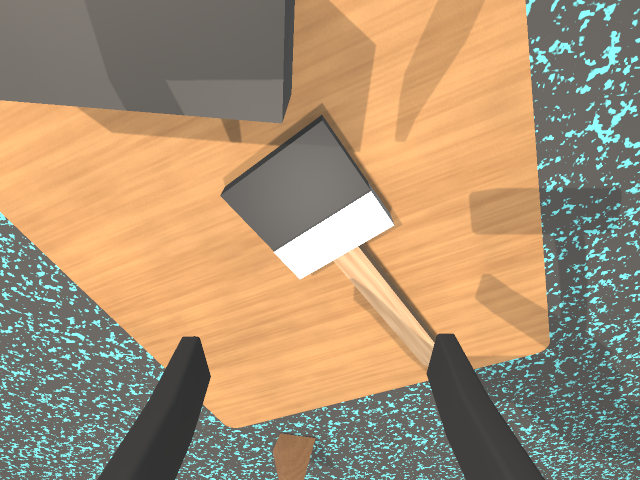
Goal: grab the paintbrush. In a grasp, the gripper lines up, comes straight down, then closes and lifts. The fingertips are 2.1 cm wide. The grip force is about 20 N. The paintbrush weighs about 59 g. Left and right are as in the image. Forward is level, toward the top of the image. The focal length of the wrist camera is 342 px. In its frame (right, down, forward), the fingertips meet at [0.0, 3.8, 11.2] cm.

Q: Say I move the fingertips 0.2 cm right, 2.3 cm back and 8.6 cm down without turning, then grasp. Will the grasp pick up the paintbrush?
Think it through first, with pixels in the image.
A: Open fingertips: [257, 259] and [385, 257]
Their height above the table: 2.1 cm
Way in: clear.
Between the pads: nothing. They close 0.8 cm short of it.
Answer: No.

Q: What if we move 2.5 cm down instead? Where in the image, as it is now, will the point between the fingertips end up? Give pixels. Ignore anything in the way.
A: [318, 303]

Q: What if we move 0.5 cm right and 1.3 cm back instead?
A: [333, 381]

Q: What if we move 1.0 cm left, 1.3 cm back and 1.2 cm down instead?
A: [292, 354]
